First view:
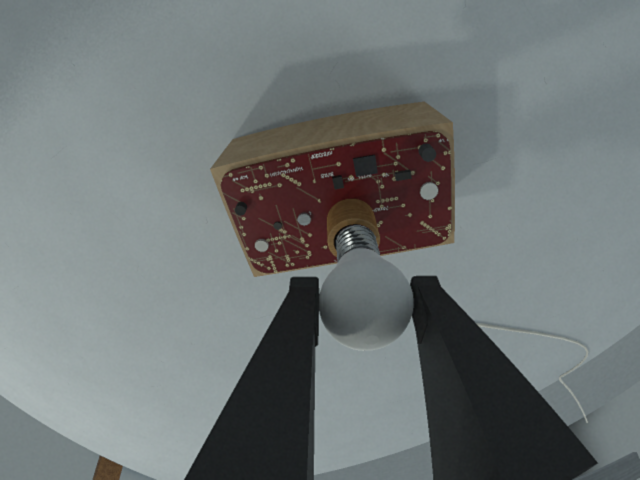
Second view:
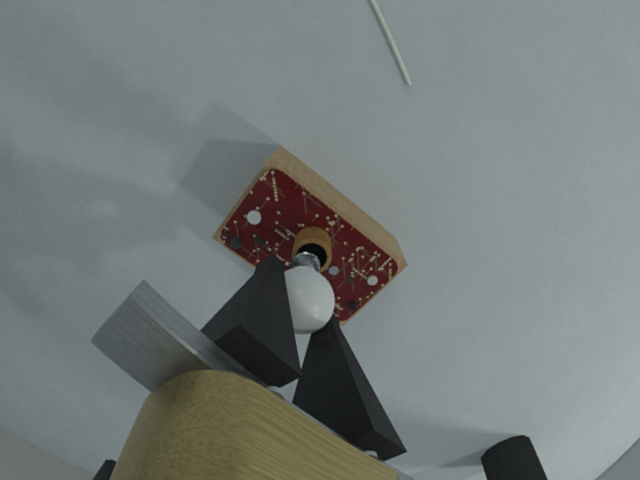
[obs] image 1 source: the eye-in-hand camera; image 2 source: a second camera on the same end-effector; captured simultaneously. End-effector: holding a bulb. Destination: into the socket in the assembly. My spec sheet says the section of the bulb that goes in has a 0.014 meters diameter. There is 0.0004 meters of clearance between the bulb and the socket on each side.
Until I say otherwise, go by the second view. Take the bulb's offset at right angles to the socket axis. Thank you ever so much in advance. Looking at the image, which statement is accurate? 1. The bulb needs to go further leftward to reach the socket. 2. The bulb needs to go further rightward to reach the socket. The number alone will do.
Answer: 2

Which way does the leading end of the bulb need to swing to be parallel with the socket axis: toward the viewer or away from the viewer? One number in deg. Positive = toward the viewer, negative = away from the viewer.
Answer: 0

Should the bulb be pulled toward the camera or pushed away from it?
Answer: pulled

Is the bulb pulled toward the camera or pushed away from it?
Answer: pushed
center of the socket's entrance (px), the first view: [354, 241]
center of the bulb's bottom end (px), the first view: [355, 240]
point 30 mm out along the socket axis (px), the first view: [362, 300]
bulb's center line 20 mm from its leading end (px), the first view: [362, 279]
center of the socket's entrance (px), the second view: [311, 257]
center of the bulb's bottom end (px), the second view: [305, 264]
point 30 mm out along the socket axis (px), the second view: [308, 291]
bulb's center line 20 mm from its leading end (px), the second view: [302, 287]
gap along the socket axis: 4 mm
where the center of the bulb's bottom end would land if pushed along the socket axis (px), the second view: [306, 260]
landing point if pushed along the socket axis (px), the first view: [354, 234]

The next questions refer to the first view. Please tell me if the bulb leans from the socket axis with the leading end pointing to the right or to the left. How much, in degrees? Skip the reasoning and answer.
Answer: 1 degree left
